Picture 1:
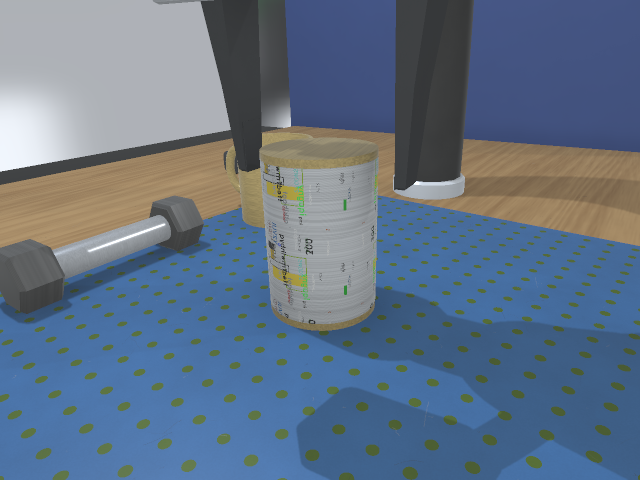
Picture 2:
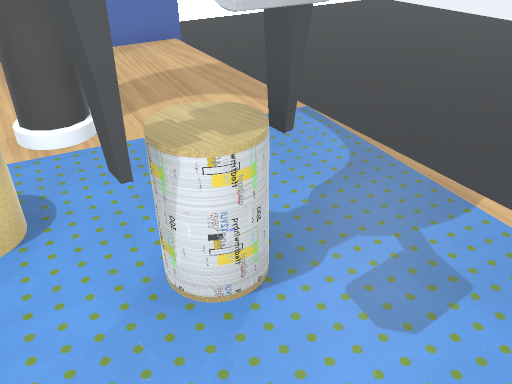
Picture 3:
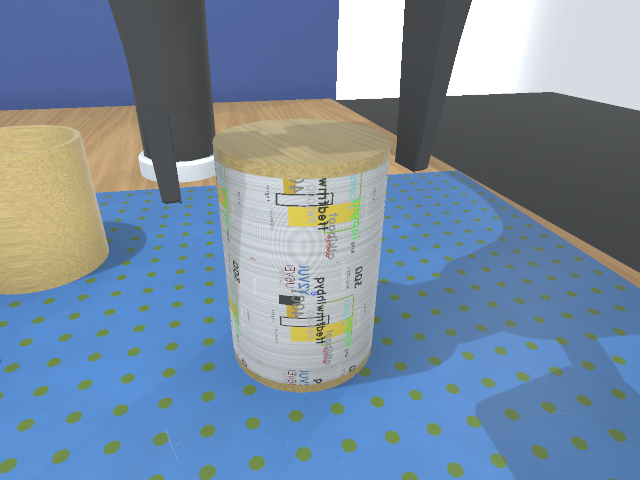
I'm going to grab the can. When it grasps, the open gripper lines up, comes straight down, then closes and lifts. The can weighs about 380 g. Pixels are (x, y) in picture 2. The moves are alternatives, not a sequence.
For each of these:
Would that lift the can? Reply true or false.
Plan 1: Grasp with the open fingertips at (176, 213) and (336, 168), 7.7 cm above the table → false
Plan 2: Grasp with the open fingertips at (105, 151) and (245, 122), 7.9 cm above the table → false
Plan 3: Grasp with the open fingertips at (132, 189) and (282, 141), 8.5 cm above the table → true
